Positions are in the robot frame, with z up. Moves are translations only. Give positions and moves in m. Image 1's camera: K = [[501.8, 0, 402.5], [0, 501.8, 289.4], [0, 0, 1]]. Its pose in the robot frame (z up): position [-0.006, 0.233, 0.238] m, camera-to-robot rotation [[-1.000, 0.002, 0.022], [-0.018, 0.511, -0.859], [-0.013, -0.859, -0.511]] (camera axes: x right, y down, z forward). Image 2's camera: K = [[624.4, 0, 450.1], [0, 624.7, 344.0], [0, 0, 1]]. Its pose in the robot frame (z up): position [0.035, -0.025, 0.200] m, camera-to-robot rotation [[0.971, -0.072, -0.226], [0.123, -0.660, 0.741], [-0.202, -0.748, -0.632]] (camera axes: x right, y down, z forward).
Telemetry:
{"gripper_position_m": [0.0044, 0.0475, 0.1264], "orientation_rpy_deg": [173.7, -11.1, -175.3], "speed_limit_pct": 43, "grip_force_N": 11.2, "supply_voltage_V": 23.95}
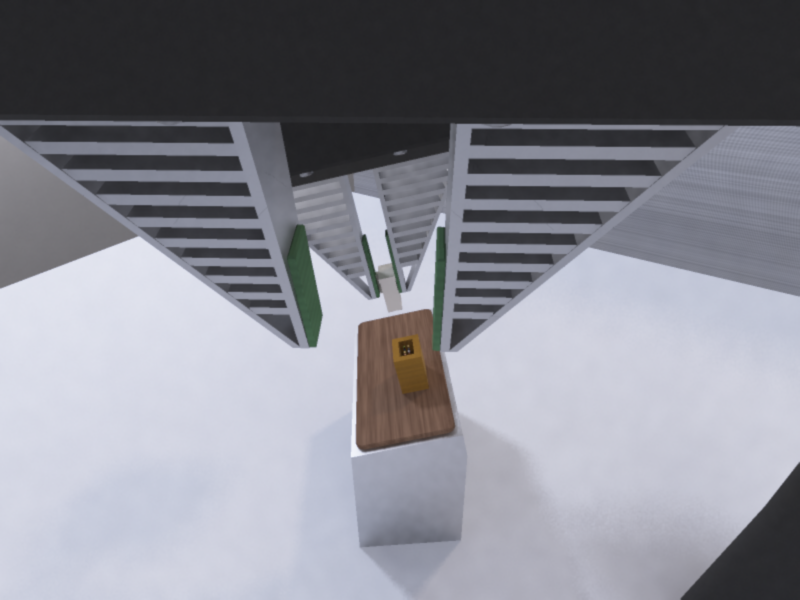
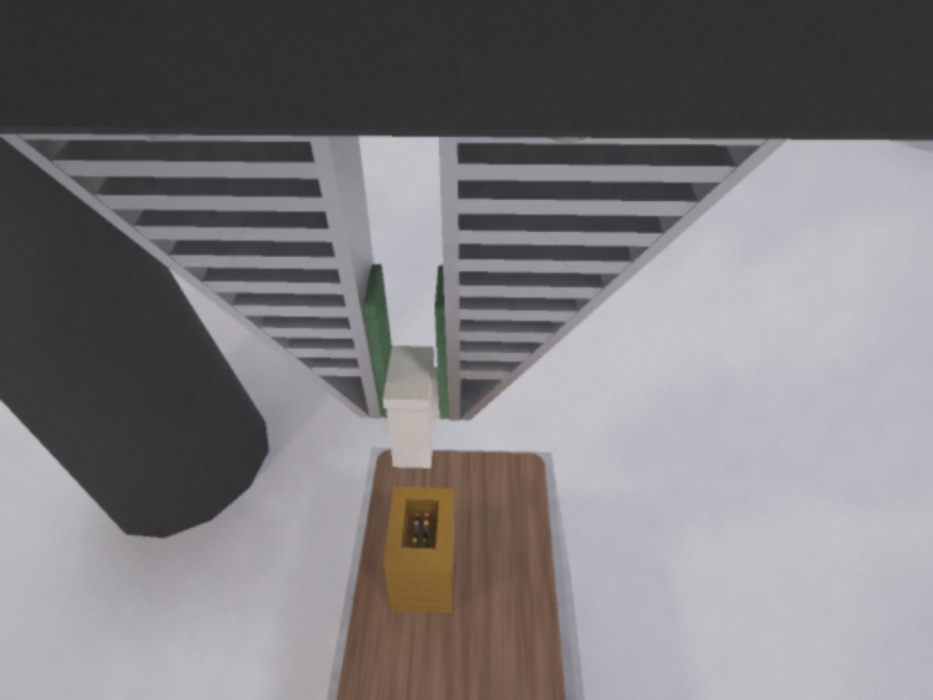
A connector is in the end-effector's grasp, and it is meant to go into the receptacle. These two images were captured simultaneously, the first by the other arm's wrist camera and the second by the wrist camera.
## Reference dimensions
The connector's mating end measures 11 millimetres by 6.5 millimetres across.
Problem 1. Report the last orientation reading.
[173.7, -11.1, -175.3]

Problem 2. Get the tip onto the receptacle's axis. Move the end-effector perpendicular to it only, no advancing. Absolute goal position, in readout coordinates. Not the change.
[0.0044, 0.0475, 0.1264]

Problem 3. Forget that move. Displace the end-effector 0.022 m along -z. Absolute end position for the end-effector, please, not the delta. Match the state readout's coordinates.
[0.0044, 0.0475, 0.1044]
